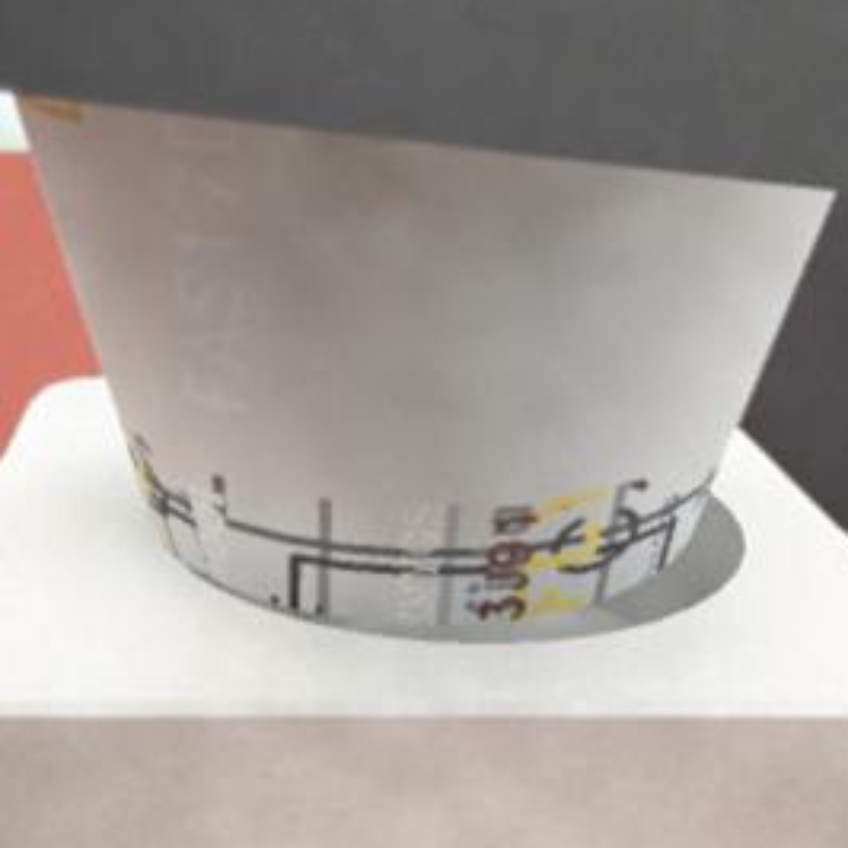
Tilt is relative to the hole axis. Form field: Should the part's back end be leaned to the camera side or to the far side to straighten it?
The back end should be leaned 4° to the far side.
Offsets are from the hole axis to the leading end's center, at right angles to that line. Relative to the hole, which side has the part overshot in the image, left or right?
Left
